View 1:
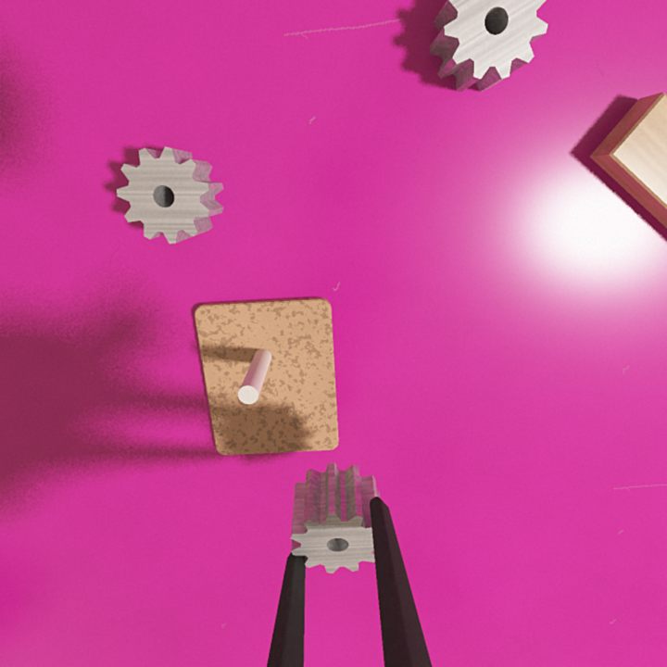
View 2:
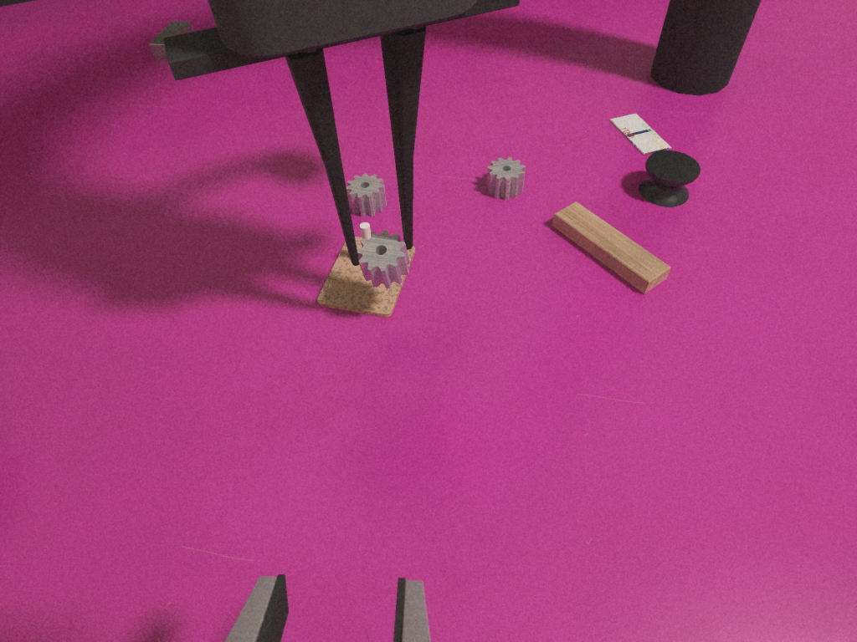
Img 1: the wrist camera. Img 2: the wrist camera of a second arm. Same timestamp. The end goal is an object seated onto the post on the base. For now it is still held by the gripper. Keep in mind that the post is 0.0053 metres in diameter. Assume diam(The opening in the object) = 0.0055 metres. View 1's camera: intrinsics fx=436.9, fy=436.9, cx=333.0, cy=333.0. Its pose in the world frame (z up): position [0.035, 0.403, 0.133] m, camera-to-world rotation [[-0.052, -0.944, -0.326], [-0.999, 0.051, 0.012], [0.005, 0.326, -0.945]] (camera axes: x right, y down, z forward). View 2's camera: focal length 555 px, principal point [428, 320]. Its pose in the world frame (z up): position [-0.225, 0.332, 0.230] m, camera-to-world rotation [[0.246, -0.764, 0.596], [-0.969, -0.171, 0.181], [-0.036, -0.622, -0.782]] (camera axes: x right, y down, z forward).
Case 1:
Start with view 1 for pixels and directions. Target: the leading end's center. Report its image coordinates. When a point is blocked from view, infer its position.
[336, 492]
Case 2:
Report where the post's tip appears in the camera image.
[248, 395]
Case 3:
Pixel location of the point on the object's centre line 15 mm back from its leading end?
[337, 542]
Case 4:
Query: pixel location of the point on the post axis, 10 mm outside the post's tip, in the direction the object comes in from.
[240, 414]
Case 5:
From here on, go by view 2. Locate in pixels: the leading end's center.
[386, 268]
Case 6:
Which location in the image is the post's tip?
[364, 225]
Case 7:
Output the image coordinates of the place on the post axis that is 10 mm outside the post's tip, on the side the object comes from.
[362, 211]
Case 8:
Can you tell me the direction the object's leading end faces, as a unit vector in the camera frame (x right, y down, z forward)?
[0.09, 0.46, 0.88]
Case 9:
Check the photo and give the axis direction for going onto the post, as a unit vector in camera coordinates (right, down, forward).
[0.04, 0.62, 0.78]
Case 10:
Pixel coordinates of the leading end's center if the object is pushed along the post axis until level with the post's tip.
[386, 271]
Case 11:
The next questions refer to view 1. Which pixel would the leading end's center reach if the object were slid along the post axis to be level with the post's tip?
[336, 487]
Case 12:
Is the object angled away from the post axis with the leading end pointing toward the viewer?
Yes
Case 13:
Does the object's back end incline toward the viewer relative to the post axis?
No
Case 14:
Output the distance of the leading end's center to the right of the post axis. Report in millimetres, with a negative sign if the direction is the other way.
27
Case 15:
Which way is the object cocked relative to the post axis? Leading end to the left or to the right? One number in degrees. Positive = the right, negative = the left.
-2
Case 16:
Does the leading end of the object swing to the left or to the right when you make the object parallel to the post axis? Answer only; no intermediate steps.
Right
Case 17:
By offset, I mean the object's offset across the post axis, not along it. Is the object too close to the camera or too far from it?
Too far
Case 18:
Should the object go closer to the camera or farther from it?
Closer
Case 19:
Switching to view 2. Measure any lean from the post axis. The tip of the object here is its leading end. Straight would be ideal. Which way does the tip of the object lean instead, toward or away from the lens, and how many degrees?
Away from the lens, 10°
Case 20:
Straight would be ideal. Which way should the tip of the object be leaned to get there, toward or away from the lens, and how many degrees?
Toward the lens, 10°
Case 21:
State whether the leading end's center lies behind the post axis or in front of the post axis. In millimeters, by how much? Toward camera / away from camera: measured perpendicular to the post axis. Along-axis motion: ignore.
In front, 36 mm
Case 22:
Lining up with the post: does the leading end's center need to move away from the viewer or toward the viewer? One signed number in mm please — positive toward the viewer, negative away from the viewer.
-36
